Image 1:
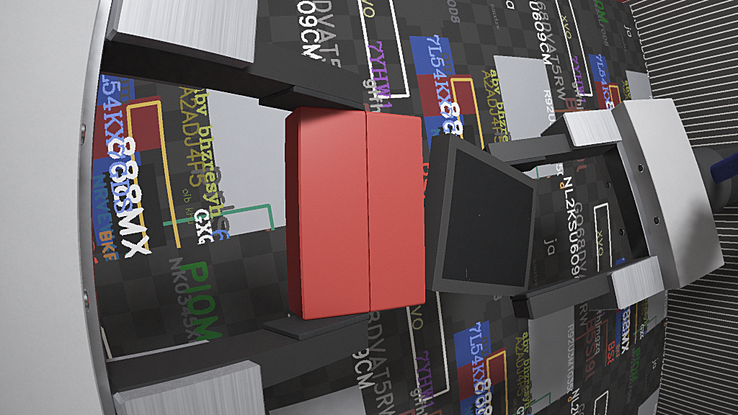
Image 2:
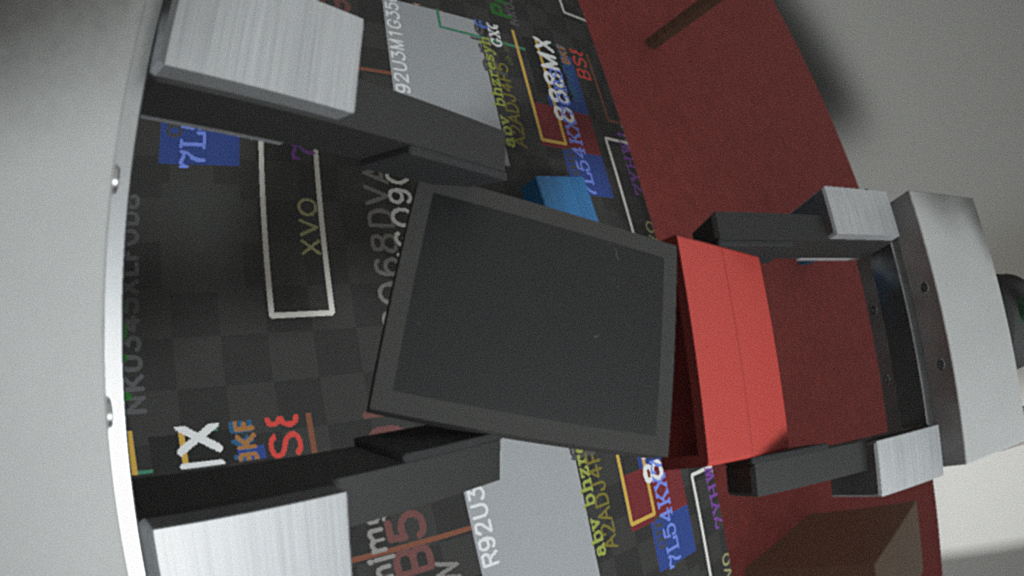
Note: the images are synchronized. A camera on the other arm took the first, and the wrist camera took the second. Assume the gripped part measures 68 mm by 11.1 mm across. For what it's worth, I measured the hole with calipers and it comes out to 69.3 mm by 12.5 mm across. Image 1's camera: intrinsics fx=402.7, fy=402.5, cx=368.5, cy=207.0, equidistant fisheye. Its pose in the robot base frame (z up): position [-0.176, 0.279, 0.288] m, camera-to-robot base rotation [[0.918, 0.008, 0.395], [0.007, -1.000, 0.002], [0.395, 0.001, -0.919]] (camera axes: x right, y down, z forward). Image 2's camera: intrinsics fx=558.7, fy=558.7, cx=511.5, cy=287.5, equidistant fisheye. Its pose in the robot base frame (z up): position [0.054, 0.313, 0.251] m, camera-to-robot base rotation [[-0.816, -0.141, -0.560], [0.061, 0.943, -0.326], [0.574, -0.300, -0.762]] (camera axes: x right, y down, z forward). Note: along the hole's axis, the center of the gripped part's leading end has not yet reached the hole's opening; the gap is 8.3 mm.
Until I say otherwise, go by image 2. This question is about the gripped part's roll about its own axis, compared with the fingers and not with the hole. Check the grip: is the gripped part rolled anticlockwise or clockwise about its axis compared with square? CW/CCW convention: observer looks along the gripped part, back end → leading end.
Anticlockwise

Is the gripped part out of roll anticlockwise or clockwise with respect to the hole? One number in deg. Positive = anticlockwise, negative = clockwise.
-1

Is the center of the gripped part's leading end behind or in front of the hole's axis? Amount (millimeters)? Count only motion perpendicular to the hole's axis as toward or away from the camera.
In front, 4.5 mm

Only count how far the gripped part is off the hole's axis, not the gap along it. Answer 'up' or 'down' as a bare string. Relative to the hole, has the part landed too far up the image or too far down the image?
up

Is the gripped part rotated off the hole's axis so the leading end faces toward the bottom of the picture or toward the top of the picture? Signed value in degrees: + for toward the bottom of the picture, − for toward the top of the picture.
8

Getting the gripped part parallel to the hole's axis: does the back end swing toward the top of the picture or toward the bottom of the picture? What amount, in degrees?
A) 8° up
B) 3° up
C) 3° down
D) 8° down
D

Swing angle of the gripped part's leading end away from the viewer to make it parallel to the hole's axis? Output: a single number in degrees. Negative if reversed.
16

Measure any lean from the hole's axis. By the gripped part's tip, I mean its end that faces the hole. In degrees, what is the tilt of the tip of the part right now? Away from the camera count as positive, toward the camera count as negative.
-16°
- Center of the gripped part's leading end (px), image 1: [432, 209]
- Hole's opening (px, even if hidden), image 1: [410, 210]
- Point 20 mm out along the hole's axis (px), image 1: [447, 209]
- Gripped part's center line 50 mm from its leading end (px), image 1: [494, 228]
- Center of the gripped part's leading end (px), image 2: [665, 349]
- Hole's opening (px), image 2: [671, 352]
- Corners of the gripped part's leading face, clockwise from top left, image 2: [659, 258], [677, 246], [668, 456], [648, 458]
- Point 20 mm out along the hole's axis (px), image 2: [628, 350]
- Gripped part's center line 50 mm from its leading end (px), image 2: [515, 316]
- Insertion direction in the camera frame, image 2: [0.85, 0.10, 0.52]
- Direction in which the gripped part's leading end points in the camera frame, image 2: [0.94, 0.23, 0.25]
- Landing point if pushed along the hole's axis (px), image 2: [681, 350]
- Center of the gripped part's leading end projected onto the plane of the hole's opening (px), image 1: [416, 209]
